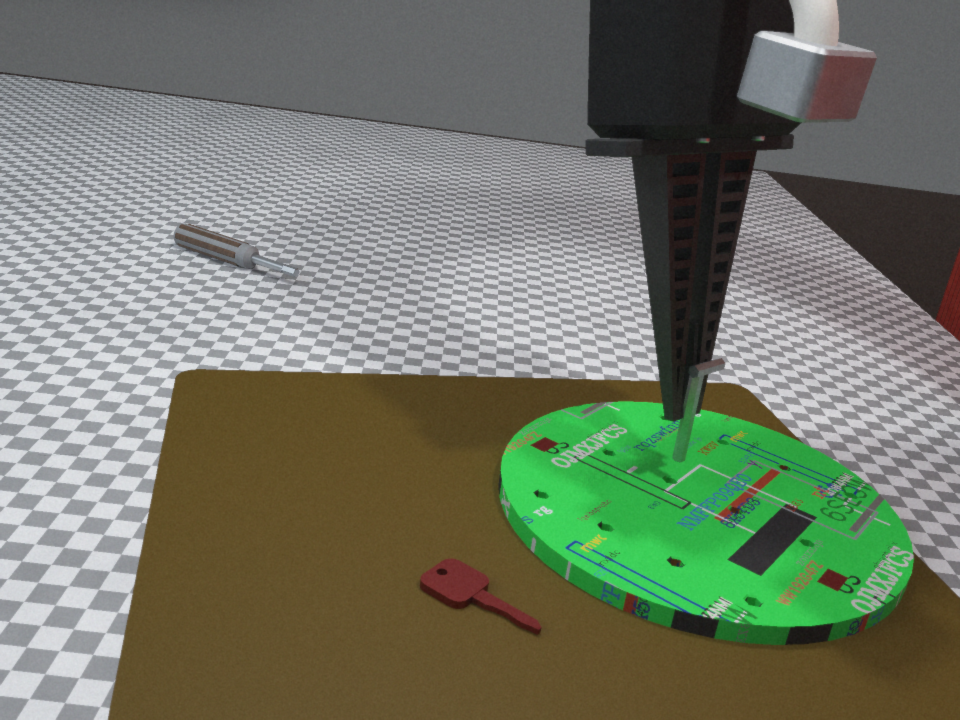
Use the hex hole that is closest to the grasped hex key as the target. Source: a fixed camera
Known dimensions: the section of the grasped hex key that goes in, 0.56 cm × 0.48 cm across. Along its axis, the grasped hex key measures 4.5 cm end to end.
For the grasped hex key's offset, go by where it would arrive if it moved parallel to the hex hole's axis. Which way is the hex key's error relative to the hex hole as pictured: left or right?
Right
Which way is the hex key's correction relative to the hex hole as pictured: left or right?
Left
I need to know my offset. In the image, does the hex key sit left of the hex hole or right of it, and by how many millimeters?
Right of it, 1.3 mm
